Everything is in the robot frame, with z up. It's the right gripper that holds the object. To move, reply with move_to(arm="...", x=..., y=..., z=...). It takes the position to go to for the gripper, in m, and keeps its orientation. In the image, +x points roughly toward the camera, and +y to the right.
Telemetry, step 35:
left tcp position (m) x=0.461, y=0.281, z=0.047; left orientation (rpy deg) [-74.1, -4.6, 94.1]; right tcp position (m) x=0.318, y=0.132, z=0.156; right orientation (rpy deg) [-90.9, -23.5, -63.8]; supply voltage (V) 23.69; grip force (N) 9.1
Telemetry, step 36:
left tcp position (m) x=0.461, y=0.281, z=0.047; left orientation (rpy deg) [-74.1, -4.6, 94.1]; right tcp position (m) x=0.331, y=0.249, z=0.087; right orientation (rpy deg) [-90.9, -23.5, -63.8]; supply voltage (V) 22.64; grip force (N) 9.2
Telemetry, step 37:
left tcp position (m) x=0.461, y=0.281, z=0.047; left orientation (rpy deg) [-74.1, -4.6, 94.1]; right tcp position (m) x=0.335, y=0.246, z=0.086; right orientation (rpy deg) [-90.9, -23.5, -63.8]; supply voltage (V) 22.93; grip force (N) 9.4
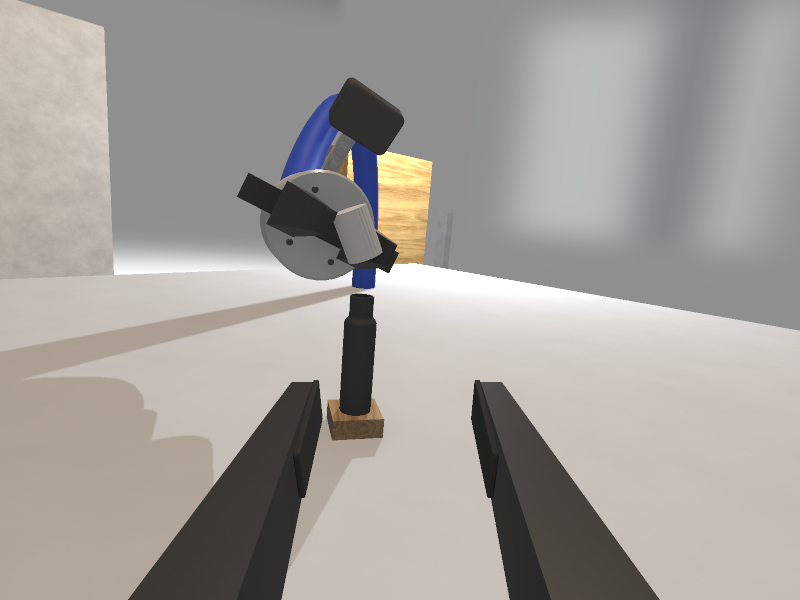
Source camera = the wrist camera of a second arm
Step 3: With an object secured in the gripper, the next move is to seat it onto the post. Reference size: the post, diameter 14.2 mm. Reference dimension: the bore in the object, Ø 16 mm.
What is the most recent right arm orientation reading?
[-90.9, -23.5, -63.8]
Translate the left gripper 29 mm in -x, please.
move_to(arm="left", x=0.432, y=0.281, z=0.047)
